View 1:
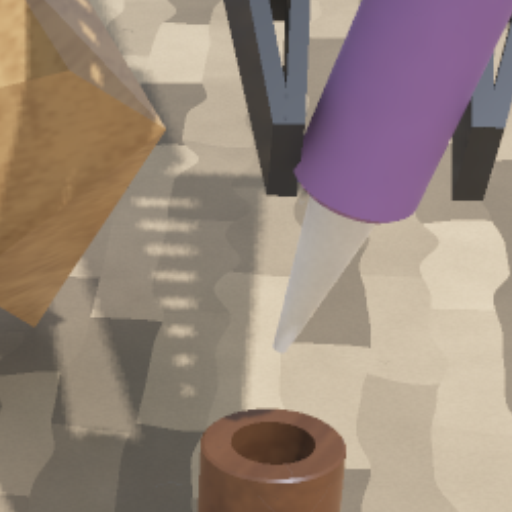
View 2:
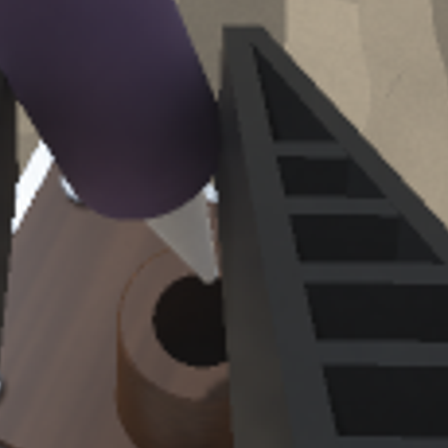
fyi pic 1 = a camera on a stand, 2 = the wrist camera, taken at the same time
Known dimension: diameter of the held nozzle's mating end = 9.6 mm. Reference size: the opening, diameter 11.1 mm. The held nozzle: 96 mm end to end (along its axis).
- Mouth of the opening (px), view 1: (273, 442)
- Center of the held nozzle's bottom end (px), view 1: (279, 348)
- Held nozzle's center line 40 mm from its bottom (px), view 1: (403, 78)
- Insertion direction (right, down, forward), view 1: [0.04, 0.83, 0.55]
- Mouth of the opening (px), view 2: (201, 320)
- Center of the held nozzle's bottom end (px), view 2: (209, 274)
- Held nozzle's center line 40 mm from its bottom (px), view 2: (100, 59)
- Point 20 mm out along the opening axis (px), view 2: (212, 255)
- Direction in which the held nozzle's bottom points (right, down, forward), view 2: [0.25, 0.56, 0.79]
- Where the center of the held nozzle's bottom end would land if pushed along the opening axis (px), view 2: (201, 318)
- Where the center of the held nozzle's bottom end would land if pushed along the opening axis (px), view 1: (273, 443)
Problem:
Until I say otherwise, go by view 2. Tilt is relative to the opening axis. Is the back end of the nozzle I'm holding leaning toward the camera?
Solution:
No.
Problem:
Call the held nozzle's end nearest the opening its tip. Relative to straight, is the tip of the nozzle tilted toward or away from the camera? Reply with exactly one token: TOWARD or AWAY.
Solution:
TOWARD
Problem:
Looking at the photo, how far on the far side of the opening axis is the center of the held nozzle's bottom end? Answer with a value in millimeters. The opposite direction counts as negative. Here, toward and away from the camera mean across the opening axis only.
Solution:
+0.2
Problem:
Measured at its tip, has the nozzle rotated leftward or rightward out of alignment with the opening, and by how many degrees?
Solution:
Rightward, 18°
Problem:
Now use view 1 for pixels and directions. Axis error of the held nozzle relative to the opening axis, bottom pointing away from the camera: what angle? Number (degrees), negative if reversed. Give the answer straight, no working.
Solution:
+7
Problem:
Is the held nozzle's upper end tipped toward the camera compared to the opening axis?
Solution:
Yes
